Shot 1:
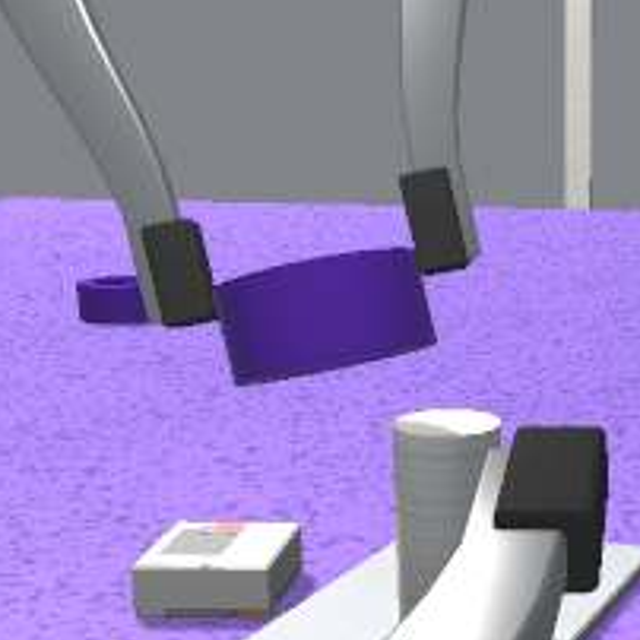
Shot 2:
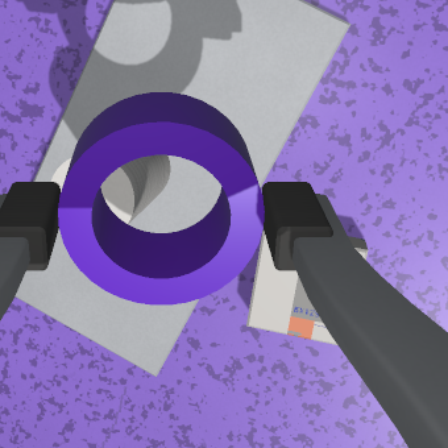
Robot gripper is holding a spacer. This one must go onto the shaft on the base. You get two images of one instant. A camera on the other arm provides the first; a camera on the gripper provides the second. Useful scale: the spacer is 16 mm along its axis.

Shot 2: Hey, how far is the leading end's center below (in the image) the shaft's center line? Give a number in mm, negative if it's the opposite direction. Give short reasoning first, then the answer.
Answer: Leading end at (161, 179), shaft at (91, 198)
Gap along the axis ≈ 11.9 mm
Pushed straight on, it lands at (173, 168)
Its miss has a component of 33.8 px up in the image
Scale that way ≈ 4.86 px/mm
Offset = 33.8 / 4.86 = 7.0 mm
Final answer: -7.0

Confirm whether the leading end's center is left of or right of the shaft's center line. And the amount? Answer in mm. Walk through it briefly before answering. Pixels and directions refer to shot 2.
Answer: Leading end at (161, 179), shaft at (91, 198)
Gap along the axis ≈ 11.9 mm
Pushed straight on, it lands at (173, 168)
Its miss has a component of 83.0 px right
Scale that way ≈ 4.81 px/mm
Offset = 83.0 / 4.81 = 17.3 mm
Final answer: Right, 17.3 mm

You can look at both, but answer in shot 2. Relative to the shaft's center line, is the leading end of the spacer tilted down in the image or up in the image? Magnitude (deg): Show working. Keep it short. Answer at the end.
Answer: Leading end at (161, 179)
10 mm back along its center line: (161, 203)
If it were straight, that would be at (148, 190)
The difference has a component of 13.4 px down in the image
At about 5.84 px/mm, that's 13.4 / 5.84 = 2.3 mm
Its back end leans asin(2.3 / 10) = 13° that way, so its leading end points up in the image
Final answer: Up, 13°

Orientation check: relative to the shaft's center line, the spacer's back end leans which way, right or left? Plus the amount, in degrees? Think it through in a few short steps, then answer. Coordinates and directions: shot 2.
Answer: Leading end at (161, 179)
10 mm back along its center line: (161, 203)
If it were straight, that would be at (148, 190)
The difference has a component of 11.8 px right
At about 5.85 px/mm, that's 11.8 / 5.85 = 2.0 mm
Its back end leans asin(2.0 / 10) = 12° that way, so its leading end points left
Final answer: Right, 12°
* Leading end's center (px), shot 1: (338, 365)
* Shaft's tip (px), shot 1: (446, 422)
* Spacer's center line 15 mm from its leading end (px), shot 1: (317, 275)
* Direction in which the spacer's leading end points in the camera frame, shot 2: [0.00, -0.42, 0.91]
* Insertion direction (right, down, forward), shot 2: [0.21, -0.19, 0.96]
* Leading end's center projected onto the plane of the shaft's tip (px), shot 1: (341, 435)
